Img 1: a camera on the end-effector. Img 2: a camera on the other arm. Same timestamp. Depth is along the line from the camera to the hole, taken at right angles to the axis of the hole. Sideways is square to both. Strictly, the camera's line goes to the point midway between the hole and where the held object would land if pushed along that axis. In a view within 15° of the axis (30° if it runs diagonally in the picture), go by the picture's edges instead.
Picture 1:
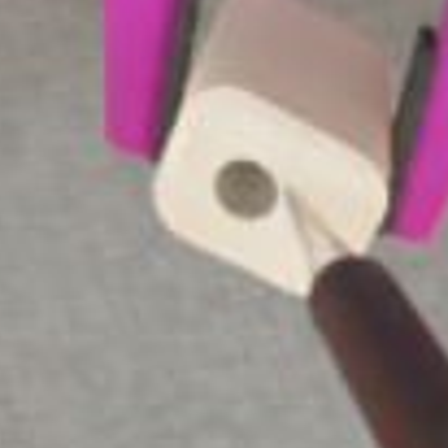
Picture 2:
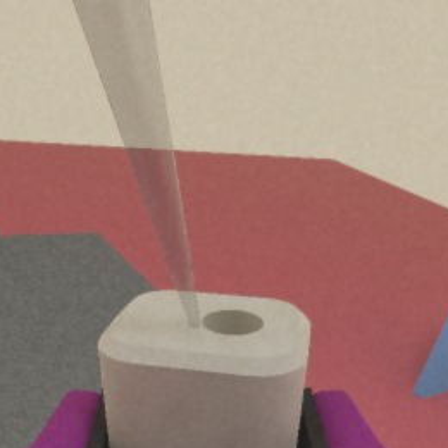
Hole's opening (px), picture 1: (246, 190)
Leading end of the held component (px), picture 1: (287, 190)
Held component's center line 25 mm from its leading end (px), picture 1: (330, 260)
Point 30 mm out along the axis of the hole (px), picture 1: (213, 323)
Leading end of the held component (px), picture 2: (195, 325)
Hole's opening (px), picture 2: (232, 321)
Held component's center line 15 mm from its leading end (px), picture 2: (162, 196)
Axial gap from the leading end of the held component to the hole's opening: 0 mm
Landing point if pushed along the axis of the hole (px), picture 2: (195, 327)
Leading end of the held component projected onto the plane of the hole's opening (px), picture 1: (287, 189)
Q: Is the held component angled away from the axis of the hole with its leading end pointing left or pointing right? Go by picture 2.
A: Right
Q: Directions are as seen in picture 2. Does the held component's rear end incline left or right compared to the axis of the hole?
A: Left
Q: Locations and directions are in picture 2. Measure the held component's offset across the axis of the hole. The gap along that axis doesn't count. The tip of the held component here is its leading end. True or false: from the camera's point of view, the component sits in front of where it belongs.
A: True
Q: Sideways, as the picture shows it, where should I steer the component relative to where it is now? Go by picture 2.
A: Further right
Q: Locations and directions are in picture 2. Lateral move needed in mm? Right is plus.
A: 4 mm
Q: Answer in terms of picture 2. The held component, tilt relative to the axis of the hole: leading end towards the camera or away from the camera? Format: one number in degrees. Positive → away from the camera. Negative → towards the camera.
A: 13
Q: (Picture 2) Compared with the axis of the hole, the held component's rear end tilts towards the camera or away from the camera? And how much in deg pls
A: 13° towards
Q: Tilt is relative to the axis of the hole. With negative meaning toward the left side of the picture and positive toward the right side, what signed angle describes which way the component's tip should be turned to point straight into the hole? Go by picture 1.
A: +12°
